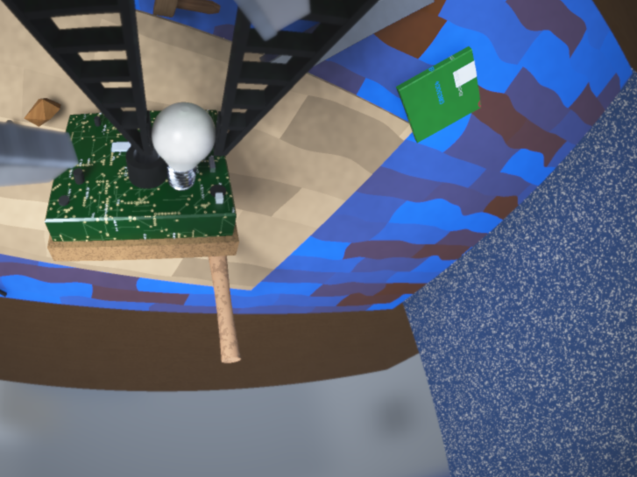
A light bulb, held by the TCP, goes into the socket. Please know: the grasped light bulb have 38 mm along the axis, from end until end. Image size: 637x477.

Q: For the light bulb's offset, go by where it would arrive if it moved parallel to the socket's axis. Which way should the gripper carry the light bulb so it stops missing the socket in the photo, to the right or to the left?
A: It should carry it to the left.
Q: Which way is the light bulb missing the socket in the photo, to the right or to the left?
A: It's missing it to the right.
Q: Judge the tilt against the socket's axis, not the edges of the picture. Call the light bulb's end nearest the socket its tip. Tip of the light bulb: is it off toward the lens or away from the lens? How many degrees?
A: Away from the lens, 2°
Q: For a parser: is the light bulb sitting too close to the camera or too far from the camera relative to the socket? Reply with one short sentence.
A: It is too close to the camera.
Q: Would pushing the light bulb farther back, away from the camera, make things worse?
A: No
